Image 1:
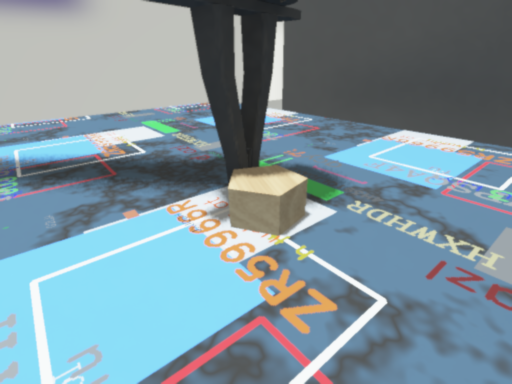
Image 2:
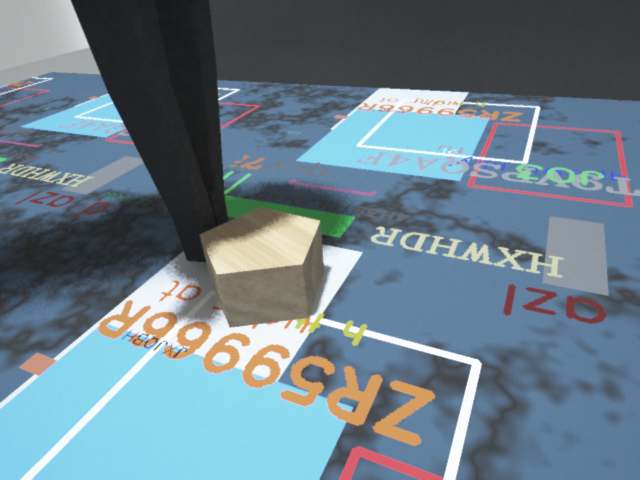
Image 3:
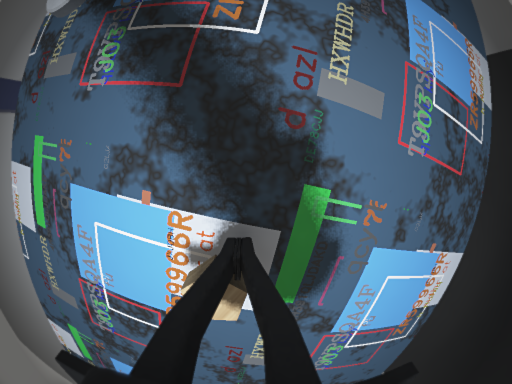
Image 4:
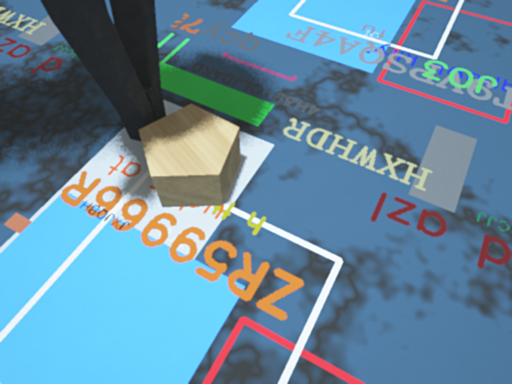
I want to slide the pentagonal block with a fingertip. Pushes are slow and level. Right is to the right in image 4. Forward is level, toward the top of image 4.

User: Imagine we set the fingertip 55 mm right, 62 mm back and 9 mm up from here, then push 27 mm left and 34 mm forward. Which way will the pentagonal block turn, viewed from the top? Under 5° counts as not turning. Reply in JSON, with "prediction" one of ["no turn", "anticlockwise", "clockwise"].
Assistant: {"prediction": "no turn"}
